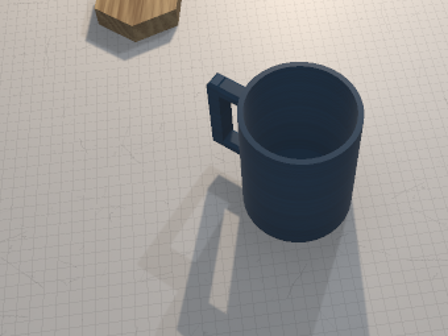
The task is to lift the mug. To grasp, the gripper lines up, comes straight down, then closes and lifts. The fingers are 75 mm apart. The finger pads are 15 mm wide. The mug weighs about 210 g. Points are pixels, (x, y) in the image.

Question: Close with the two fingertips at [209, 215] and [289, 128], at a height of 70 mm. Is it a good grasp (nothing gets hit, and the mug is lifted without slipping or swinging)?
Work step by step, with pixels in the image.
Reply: Way in: clear.
The fingers overlap it by 25 mm from their tips.
Width at the pads: 6 mm
Once gripped, the pads press on it head-on.
Weight: about 210 g
Center of mass: [290, 155], 33 mm horizontally from the middle of where it's gripped
The pads can hold that.
Answer: Yes.
